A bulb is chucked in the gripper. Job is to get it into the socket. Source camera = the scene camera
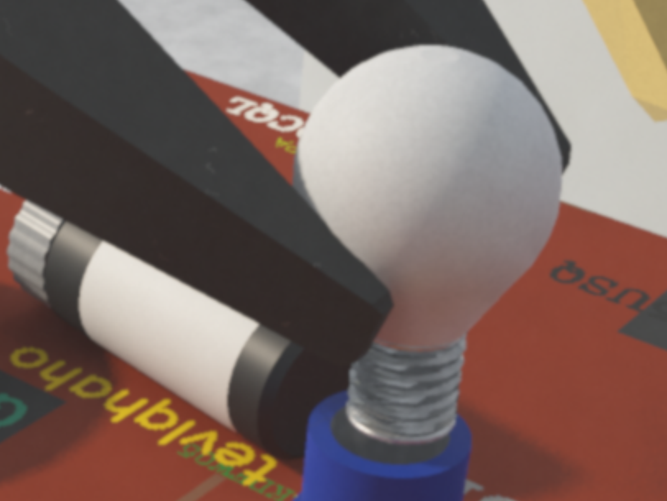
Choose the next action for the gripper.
Swing the bulb's top 2 degrees toward the camera, pivoting on its lower end. Move the bulb 1.3 mm left. Then guide it straight in.

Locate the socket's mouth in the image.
[389, 430]

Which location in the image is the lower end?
[400, 417]

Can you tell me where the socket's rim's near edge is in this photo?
[385, 464]

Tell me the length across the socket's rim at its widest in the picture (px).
120 px

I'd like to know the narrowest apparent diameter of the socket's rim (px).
65 px

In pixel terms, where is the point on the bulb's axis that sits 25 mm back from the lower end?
[416, 270]

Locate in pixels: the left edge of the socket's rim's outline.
[330, 423]

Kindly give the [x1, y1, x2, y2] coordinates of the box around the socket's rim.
[330, 398, 449, 464]

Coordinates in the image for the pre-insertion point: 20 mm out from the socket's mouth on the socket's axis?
[404, 317]

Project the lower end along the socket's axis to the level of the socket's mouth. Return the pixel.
[398, 430]

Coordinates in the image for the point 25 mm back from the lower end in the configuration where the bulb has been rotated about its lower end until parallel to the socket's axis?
[419, 273]
